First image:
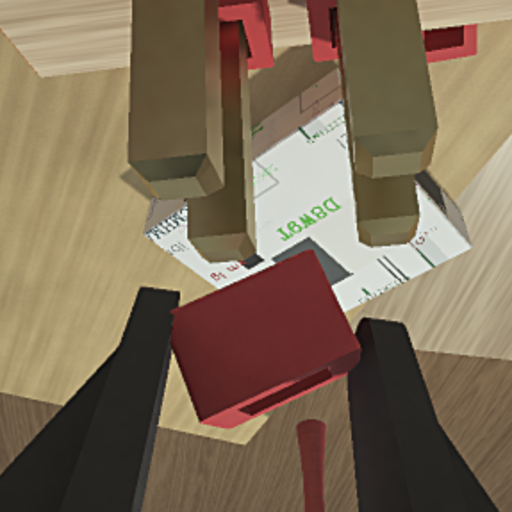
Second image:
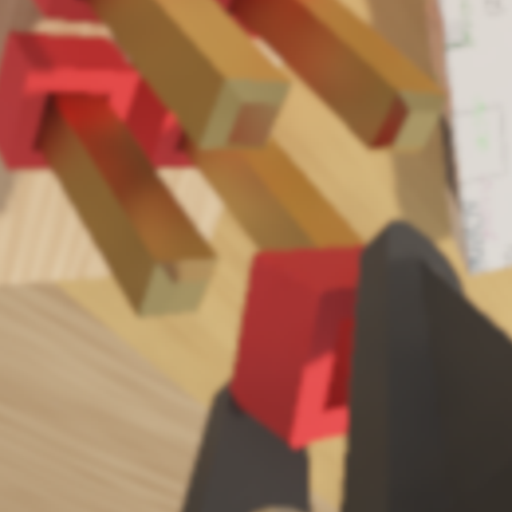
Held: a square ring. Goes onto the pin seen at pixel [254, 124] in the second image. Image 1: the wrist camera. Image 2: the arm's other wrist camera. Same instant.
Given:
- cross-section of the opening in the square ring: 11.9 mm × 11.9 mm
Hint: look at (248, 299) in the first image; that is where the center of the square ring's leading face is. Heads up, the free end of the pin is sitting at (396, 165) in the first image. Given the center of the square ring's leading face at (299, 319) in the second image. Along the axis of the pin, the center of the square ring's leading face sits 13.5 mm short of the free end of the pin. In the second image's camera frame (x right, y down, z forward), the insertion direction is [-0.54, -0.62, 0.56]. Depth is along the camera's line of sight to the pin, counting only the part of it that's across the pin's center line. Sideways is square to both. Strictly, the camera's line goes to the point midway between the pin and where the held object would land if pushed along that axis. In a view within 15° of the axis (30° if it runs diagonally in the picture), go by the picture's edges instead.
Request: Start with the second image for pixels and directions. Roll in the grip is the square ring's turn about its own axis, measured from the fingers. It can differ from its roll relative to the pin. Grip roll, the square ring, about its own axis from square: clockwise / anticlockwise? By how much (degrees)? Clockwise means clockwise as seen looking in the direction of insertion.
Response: Anticlockwise, 16.0 deg
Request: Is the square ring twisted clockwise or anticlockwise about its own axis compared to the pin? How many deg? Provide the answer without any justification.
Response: Clockwise, 1.3 deg
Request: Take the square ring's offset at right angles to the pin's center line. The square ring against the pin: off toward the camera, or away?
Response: away
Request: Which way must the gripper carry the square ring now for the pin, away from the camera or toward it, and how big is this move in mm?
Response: Toward the camera, 19.3 mm.
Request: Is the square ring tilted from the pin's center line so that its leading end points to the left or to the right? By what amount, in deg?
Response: Left, 16.2 deg
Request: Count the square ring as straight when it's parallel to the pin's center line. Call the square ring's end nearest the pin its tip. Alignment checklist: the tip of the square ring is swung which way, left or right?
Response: left
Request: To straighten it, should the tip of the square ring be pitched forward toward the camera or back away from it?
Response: The tip should be pitched forward toward the camera.
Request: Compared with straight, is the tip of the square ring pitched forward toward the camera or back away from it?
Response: The tip is pitched back away from the camera.
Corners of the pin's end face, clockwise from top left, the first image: (372, 157), (422, 151), (418, 173), (372, 178)
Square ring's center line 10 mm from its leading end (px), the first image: (278, 369)
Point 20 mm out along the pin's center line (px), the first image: (418, 321)
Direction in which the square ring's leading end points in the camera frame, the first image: [-0.40, -0.85, 0.34]
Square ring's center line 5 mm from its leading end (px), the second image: (324, 334)
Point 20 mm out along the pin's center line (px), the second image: (342, 225)
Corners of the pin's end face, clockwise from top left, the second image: (242, 102), (282, 104), (265, 145), (225, 144)
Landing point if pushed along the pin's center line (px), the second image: (248, 253)
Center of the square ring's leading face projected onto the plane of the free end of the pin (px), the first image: (244, 206)
